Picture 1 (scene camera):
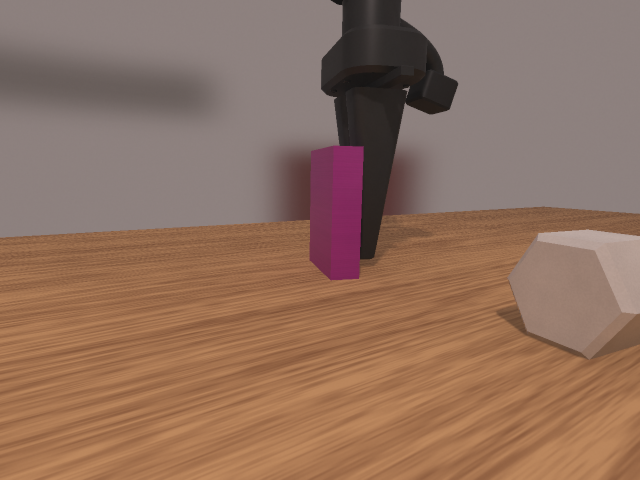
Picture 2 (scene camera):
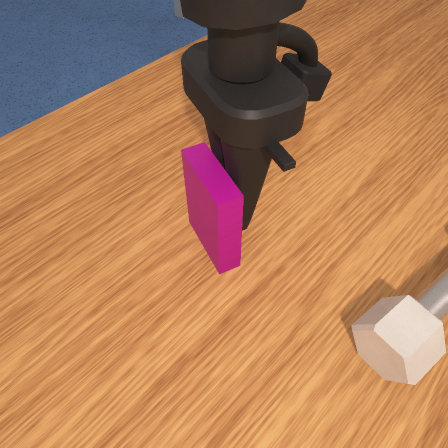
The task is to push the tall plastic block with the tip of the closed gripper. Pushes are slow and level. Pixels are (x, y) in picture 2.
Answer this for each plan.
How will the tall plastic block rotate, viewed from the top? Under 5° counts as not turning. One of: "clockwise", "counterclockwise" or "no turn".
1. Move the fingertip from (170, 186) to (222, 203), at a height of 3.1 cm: clockwise
